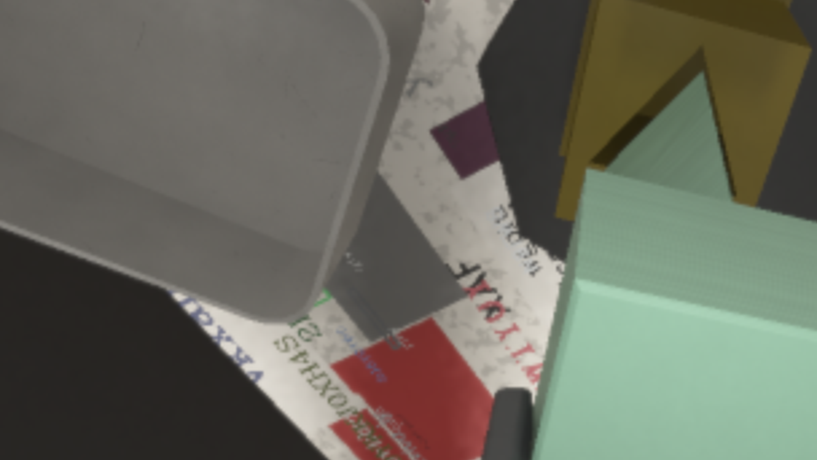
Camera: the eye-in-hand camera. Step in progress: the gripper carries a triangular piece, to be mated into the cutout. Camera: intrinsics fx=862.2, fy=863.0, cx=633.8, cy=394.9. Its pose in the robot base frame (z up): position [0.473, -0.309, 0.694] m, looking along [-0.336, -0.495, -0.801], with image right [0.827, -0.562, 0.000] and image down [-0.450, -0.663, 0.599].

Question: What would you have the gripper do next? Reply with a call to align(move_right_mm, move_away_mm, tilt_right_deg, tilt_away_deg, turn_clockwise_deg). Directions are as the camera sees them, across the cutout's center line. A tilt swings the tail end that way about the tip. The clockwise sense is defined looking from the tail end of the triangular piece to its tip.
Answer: align(0.0, -0.5, 0, 0, 0)
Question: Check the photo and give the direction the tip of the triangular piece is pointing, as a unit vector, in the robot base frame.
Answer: [0.00, 0.00, -1.00]
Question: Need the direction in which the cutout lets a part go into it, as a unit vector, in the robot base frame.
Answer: [0.00, 0.00, -1.00]
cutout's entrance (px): [675, 137]
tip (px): [677, 155]
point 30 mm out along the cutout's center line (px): [680, 182]
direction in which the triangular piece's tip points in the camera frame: [0.00, -0.60, 0.80]
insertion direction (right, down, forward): [0.00, -0.60, 0.80]
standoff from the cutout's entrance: 11.7 mm
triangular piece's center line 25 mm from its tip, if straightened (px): [682, 195]
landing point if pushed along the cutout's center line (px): [676, 139]
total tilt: 0.1°
